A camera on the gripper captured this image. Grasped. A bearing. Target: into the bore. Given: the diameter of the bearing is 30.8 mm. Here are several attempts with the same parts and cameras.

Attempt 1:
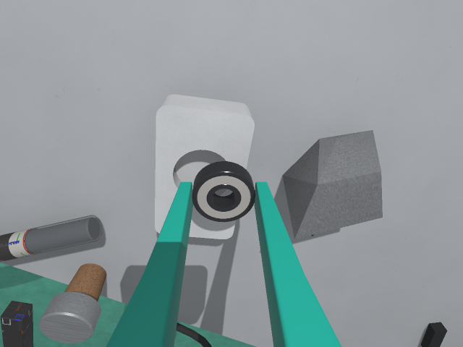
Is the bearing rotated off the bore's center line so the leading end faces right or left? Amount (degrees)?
0 degrees
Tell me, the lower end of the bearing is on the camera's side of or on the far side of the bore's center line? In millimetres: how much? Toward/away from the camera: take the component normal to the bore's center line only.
2 mm to the far side
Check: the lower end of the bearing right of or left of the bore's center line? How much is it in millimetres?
11 mm right
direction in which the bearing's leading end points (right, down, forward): [-0.03, -0.53, 0.85]

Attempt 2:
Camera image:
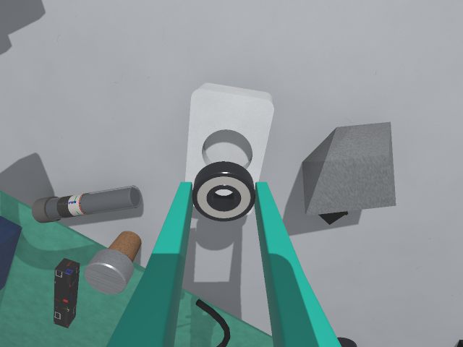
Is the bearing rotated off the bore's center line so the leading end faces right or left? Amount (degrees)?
9 degrees left
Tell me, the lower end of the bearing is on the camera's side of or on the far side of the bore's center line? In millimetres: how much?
4 mm to the far side
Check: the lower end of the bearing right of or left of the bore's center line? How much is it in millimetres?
4 mm right
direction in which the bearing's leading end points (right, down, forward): [0.00, -0.56, 0.83]

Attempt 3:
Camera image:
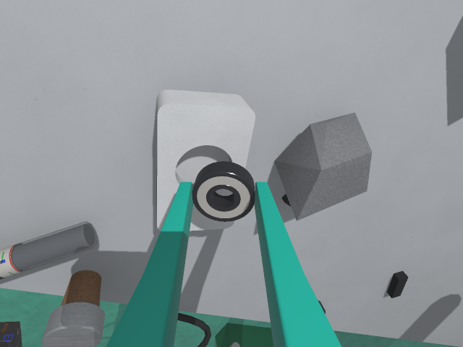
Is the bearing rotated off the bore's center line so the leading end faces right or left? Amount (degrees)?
16 degrees right
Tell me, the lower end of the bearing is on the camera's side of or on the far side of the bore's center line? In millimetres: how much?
6 mm to the far side
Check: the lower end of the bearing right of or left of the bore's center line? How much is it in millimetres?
7 mm right
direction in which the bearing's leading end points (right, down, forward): [0.07, -0.55, 0.83]

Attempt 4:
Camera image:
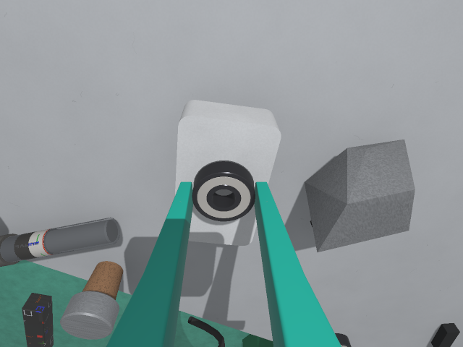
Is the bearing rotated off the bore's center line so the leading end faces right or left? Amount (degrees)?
0 degrees
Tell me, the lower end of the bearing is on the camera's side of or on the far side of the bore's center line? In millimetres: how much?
0 mm
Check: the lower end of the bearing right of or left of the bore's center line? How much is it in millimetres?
0 mm
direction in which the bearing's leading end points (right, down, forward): [0.00, -0.56, 0.83]

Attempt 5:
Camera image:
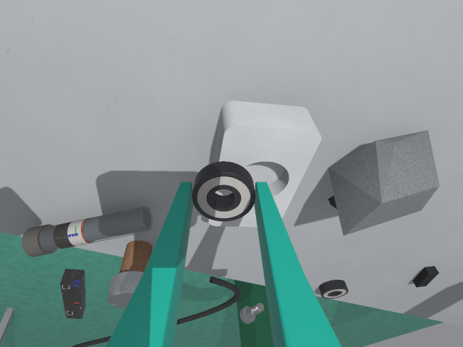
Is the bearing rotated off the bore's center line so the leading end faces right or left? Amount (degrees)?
2 degrees right
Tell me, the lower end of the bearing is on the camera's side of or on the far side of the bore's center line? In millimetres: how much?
8 mm to the camera's side
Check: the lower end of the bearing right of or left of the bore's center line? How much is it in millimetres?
20 mm left
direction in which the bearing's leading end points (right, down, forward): [0.00, -0.56, 0.83]

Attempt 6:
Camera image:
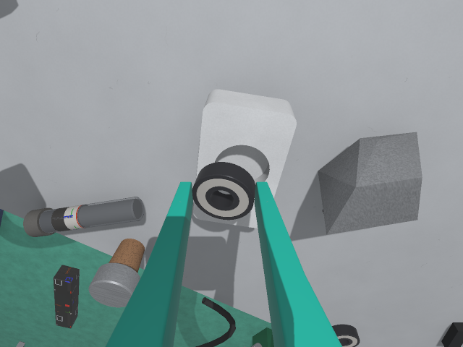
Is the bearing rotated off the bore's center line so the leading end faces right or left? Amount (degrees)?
7 degrees right
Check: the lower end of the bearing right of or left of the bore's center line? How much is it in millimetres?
8 mm left
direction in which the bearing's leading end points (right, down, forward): [0.19, -0.63, 0.75]

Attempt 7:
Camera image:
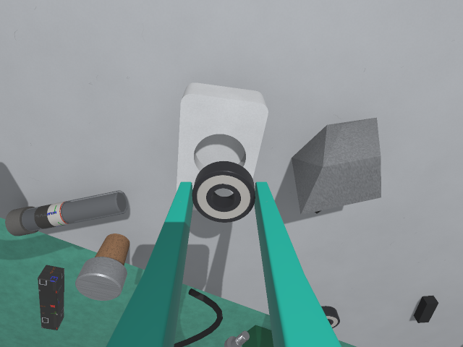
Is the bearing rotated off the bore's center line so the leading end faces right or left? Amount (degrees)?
3 degrees right
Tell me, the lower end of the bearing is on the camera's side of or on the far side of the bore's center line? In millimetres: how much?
1 mm to the far side
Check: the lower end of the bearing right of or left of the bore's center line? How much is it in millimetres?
3 mm right
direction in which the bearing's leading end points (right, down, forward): [0.05, -0.50, 0.86]

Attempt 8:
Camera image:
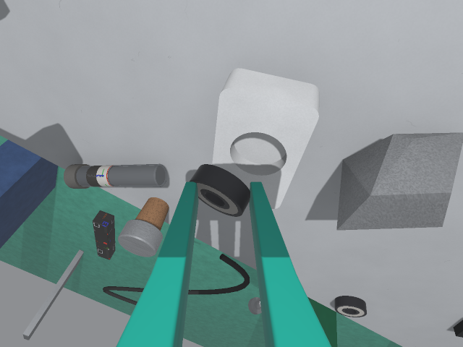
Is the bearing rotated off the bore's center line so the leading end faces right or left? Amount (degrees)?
13 degrees right
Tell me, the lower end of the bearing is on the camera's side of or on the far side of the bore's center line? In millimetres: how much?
4 mm to the far side
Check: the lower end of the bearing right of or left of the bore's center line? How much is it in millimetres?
13 mm left
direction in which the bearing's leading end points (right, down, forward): [0.49, -0.78, 0.40]
